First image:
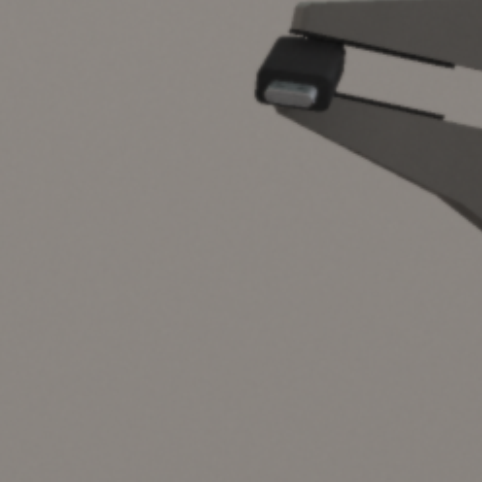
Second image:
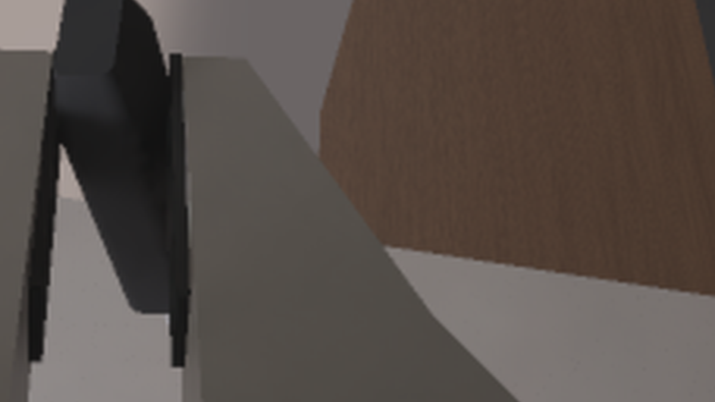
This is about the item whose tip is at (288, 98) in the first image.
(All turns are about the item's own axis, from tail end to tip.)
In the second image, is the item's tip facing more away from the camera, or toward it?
away
